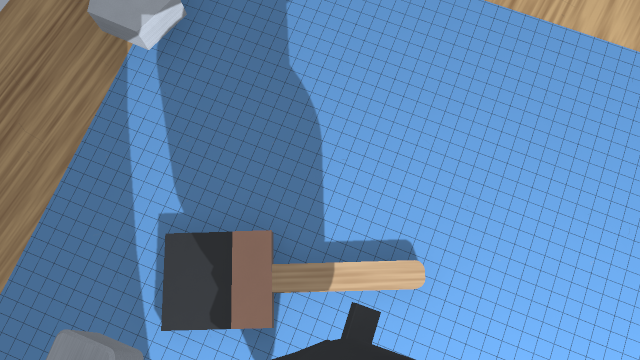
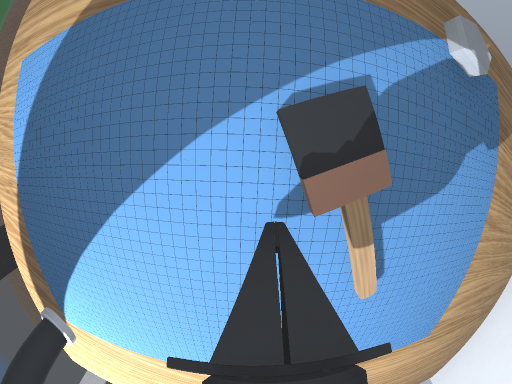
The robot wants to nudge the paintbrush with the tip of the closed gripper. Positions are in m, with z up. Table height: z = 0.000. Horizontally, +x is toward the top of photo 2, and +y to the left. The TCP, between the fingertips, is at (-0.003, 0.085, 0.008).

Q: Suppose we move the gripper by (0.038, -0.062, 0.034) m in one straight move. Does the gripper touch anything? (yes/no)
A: no

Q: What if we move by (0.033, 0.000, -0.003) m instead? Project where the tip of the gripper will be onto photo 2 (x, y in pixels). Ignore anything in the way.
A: (275, 175)

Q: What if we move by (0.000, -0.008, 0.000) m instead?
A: (285, 224)

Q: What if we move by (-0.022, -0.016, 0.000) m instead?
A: (296, 252)

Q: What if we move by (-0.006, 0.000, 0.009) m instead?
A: (275, 239)

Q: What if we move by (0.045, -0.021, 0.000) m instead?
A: (309, 158)
